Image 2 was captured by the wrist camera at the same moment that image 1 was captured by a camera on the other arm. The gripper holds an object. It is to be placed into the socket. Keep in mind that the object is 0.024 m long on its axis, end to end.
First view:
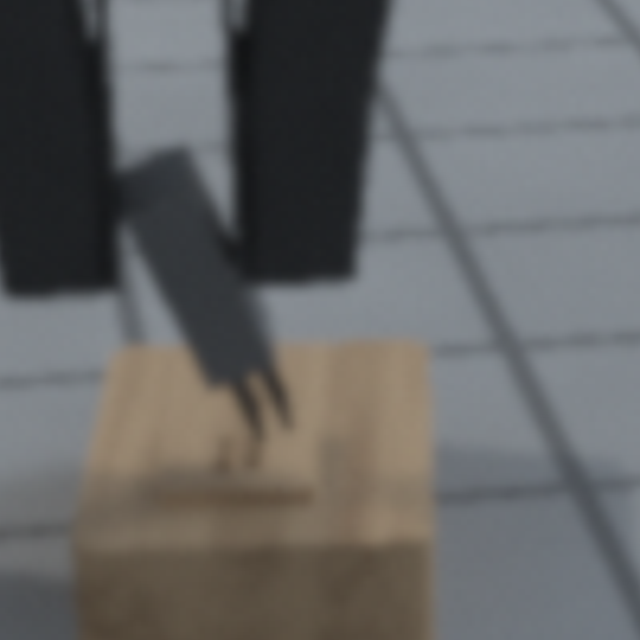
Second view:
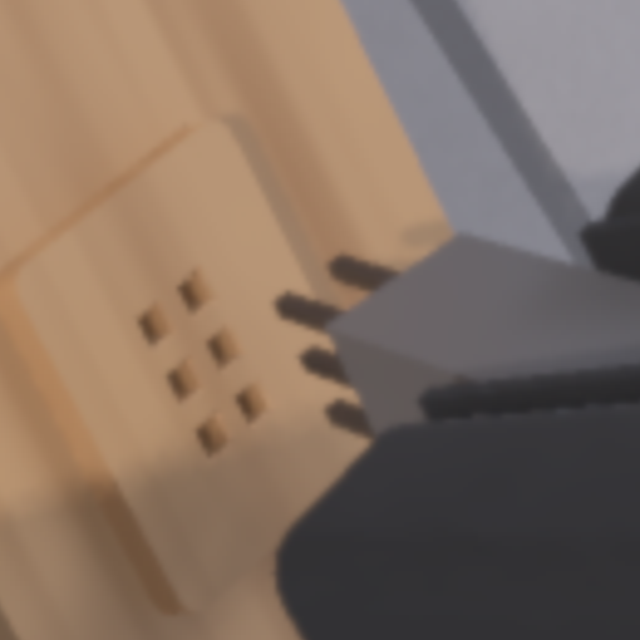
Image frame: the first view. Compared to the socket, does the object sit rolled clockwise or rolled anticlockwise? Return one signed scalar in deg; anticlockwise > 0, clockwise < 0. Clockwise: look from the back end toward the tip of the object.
4.3
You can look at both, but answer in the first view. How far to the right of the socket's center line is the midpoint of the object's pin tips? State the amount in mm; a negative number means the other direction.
3.0
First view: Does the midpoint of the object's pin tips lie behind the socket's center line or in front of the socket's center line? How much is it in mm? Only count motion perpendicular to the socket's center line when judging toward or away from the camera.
1.5 mm in front
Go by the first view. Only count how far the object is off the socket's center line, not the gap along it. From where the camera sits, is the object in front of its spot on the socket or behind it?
in front
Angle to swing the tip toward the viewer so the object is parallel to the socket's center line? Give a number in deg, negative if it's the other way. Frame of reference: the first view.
9.1
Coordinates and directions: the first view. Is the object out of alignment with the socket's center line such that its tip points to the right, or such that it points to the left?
right
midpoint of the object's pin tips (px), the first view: [273, 418]
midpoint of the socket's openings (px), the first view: [238, 453]
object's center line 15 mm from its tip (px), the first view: [200, 272]
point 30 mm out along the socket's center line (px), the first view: [223, 108]
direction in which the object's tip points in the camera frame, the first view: [0.35, 0.79, 0.51]
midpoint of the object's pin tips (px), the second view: [335, 339]
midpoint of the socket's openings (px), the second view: [205, 365]
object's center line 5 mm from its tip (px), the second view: [407, 365]
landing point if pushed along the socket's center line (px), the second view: [268, 352]
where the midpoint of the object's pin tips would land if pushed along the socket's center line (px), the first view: [275, 458]
